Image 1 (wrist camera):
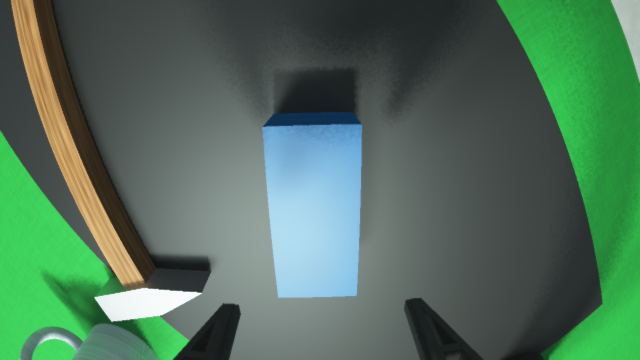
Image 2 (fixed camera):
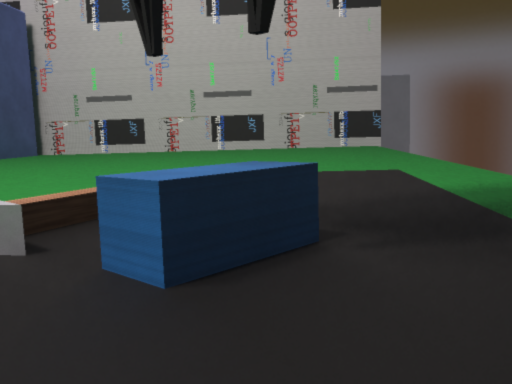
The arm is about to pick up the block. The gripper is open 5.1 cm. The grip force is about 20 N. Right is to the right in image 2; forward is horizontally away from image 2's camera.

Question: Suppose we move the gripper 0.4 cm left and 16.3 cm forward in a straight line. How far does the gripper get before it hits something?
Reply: All the way
